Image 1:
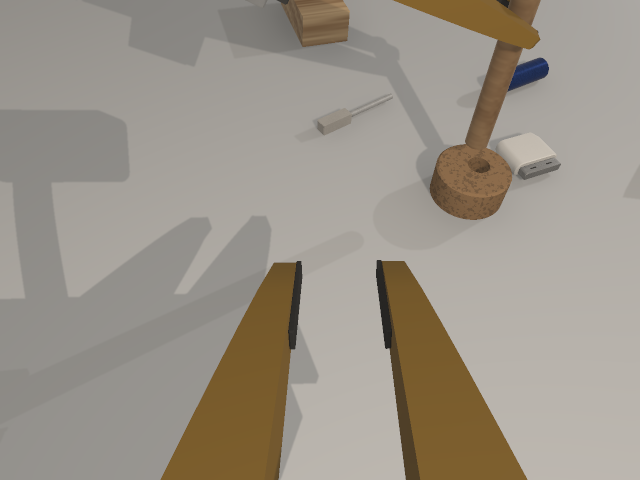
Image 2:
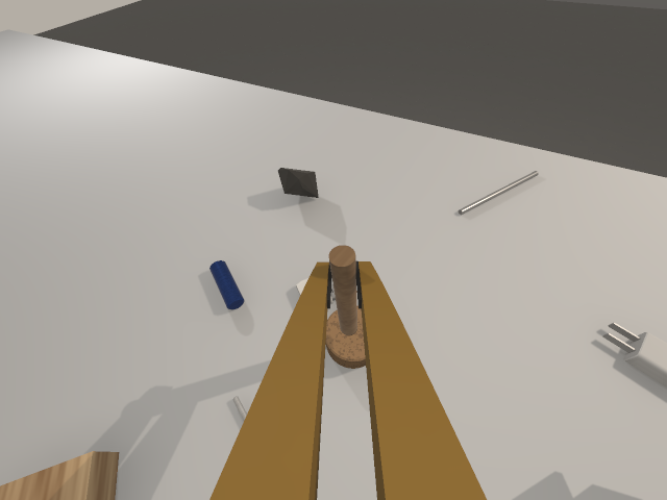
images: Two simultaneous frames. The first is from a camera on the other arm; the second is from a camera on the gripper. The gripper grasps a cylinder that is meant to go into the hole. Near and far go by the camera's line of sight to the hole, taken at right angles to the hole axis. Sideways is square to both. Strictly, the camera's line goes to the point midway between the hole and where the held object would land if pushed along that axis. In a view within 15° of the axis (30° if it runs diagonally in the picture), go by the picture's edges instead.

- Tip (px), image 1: (476, 142)
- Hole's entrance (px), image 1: (478, 165)
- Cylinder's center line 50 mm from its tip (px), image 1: (502, 65)
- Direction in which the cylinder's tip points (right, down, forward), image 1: [-0.05, 0.65, 0.76]
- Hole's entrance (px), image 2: (349, 327)
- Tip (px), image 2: (348, 326)
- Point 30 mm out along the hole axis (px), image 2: (349, 311)
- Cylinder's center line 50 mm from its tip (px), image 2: (345, 294)
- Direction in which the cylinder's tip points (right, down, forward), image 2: [0.08, 0.60, 0.79]
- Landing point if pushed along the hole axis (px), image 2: (348, 335)
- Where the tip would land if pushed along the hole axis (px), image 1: (468, 163)
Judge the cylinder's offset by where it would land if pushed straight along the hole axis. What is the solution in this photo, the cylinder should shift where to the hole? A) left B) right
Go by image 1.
B
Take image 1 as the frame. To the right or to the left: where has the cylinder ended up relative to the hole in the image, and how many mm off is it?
To the left, 6.0 mm
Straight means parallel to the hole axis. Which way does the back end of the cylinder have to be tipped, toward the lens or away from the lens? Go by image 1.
Toward the lens
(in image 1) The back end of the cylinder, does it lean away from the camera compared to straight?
Yes
